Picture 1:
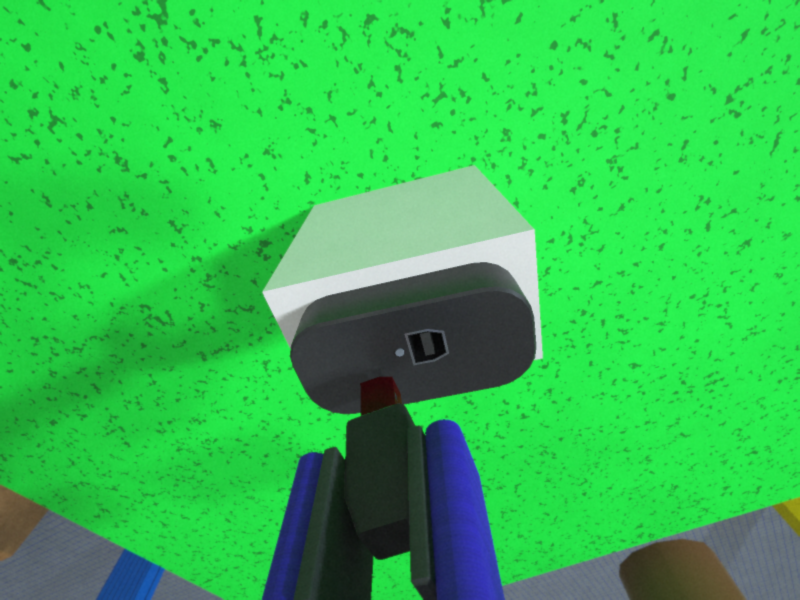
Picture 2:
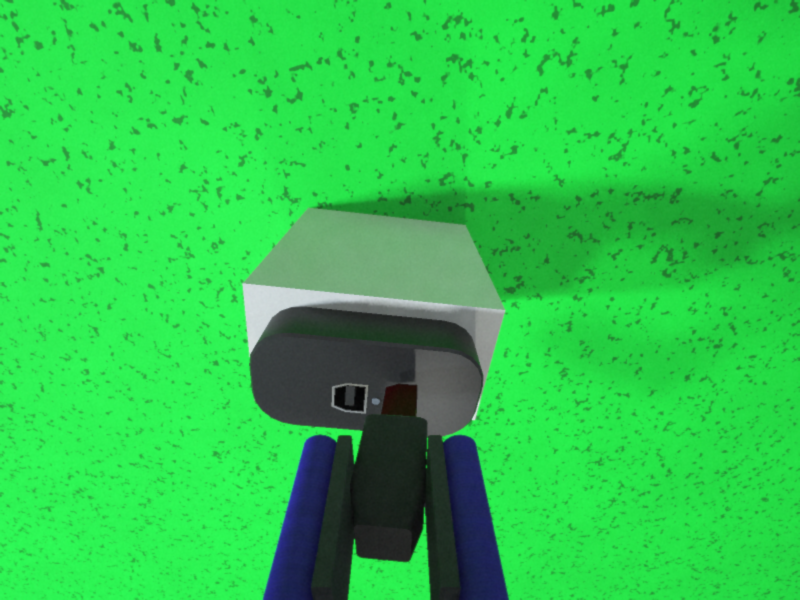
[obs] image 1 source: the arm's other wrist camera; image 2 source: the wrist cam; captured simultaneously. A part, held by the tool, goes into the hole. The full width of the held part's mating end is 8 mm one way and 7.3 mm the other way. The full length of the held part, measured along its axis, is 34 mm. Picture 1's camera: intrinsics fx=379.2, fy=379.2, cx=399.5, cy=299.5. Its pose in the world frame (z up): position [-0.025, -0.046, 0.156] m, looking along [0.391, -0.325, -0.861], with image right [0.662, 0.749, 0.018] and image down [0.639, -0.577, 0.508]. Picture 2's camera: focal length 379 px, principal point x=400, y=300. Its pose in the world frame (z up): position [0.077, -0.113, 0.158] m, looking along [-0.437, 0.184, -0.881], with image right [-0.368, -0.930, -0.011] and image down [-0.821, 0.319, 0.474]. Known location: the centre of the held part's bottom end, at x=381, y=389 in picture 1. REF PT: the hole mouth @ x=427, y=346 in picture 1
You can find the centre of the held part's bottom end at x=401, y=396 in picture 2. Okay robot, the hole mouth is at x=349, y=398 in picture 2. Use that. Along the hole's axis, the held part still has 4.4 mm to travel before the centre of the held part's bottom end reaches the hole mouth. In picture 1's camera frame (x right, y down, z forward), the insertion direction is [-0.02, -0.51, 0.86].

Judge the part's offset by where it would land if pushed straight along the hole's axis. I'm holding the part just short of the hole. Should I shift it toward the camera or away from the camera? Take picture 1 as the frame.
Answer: I should shift it toward the camera.

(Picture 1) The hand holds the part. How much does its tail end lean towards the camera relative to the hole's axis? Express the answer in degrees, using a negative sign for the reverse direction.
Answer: 1

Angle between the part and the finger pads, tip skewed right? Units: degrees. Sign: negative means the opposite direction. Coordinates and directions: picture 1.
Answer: -5

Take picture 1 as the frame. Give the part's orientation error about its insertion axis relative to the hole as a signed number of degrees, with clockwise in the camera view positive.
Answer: -6°

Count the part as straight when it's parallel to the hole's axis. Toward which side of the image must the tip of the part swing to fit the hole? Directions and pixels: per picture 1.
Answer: Right

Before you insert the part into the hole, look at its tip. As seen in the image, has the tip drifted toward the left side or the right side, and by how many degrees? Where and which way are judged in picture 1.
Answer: The left side, 5 degrees
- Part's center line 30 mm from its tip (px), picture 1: x=391, y=517
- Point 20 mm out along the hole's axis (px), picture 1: x=436, y=412
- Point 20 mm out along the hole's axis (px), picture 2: x=336, y=466
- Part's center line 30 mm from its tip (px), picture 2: x=385, y=521
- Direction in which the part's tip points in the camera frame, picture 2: [0.09, -0.46, 0.88]
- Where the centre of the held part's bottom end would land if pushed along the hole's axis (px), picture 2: x=401, y=383
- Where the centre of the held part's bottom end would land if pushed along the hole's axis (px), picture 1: x=382, y=376
